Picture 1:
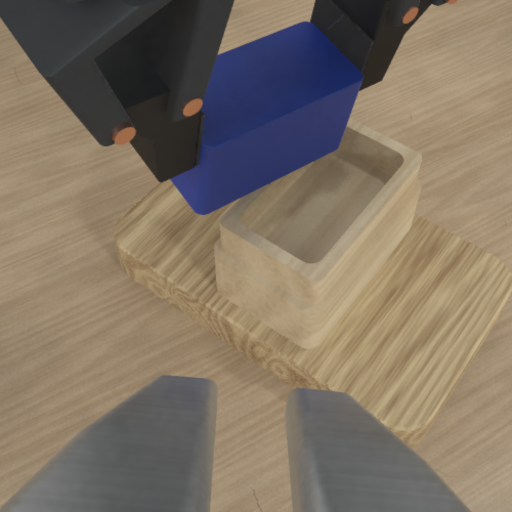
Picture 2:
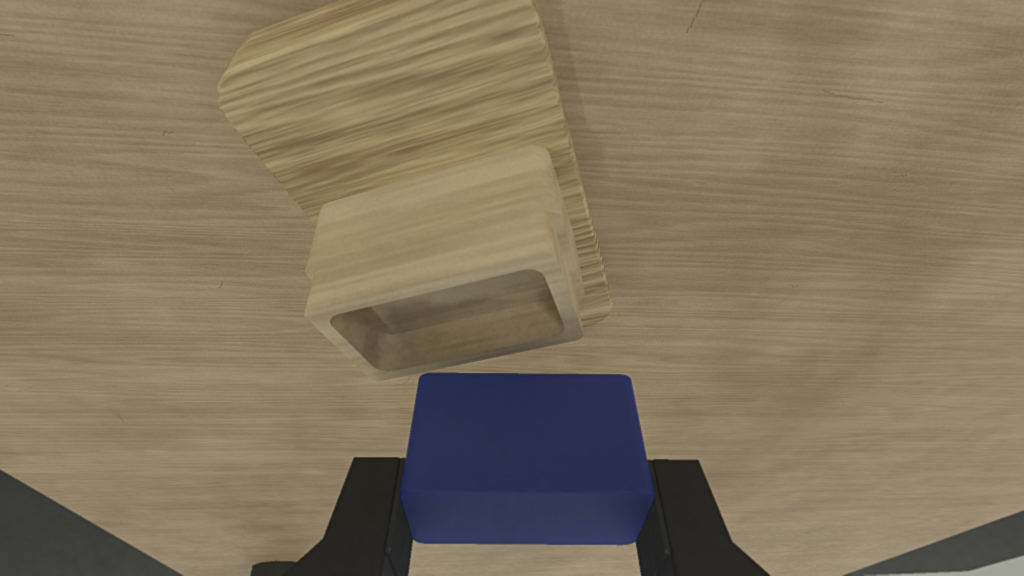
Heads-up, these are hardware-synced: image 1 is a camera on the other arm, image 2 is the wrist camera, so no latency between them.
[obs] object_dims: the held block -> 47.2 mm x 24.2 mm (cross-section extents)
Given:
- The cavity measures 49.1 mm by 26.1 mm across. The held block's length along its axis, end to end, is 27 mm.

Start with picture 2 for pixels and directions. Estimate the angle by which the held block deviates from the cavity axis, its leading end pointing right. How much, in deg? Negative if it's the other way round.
3
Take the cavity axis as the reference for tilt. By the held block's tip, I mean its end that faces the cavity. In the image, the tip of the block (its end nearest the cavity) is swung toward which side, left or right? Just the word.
right
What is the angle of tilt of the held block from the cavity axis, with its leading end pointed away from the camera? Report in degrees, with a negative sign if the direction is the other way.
8
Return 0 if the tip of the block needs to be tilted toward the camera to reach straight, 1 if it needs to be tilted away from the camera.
0
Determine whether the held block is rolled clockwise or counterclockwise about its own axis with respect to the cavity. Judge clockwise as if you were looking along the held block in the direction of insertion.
Clockwise
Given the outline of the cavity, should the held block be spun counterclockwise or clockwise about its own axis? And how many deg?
18° counterclockwise
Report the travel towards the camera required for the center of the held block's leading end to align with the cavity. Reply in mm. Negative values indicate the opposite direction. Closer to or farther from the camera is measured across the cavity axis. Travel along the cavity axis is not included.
13.8
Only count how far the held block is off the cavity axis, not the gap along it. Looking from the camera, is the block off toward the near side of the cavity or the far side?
Far side
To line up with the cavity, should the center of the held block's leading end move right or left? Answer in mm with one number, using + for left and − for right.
16.4
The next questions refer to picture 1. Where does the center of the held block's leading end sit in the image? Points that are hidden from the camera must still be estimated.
(248, 149)
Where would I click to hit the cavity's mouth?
(324, 187)
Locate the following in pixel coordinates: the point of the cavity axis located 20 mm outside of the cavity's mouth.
(330, 137)
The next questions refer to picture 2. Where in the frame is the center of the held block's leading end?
(524, 404)
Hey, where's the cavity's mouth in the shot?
(450, 326)
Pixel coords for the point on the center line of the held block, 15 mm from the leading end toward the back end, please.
(524, 463)
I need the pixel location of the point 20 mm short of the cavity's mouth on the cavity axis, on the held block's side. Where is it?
(448, 406)
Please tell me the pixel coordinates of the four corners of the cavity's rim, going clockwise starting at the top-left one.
(323, 317), (540, 265), (567, 334), (380, 373)
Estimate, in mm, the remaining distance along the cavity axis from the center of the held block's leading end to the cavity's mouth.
13.3 mm
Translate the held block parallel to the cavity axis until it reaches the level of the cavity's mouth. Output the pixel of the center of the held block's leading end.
(520, 355)
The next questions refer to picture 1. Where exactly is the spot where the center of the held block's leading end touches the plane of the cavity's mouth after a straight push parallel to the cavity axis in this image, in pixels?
(248, 182)
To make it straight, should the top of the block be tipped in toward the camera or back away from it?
It should be tipped 4 degrees back away from the camera.
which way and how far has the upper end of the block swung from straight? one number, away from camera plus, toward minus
-4°
